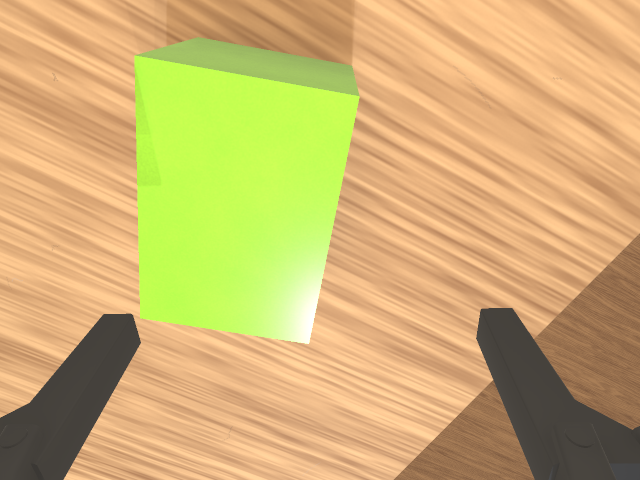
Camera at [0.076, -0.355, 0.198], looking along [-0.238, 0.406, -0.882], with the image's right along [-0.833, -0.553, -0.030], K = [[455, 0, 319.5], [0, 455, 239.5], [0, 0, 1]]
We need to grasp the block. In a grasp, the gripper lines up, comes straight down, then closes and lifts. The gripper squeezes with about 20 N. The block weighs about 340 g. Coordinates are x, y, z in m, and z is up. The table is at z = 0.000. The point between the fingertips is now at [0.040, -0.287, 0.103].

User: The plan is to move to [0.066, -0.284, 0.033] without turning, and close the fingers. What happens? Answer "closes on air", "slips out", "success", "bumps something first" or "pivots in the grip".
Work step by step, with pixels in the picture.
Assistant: Open fingertips: [140, 189] and [370, 183]
Their height above the table: 0.033 m
Way in: clear.
The fingers overlap it by 0.033 m from their tips.
Width at the pads: 0.065 m
Once gripped, the pads press on it about 10° from head-on.
Weight: about 340 g
Center of mass: [251, 185], 0.000 m horizontally from the middle of where it's gripped
The pads can hold that.
Answer: success

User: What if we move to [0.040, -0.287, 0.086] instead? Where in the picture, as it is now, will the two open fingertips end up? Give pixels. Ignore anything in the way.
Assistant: [159, 292] and [461, 287]

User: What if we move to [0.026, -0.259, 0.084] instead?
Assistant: [166, 364] and [435, 361]
